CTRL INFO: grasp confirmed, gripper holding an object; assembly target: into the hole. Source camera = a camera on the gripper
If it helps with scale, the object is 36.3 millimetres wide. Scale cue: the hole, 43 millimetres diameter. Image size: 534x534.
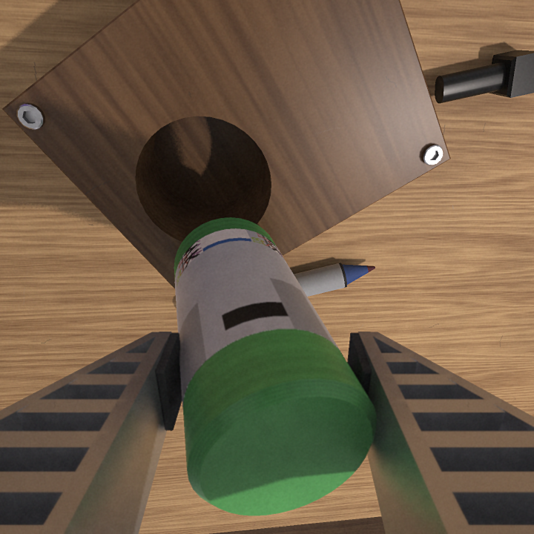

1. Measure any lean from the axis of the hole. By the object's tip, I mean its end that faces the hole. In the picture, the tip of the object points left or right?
left

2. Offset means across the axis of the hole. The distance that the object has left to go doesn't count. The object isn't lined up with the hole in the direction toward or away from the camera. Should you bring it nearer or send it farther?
Nearer

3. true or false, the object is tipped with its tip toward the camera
false

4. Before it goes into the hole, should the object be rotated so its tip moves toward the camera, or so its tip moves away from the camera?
It should be rotated so its tip moves toward the camera.

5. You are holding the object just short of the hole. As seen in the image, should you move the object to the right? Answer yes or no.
No

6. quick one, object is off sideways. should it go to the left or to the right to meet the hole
to the left

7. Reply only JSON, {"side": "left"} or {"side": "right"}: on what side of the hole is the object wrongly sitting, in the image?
{"side": "right"}
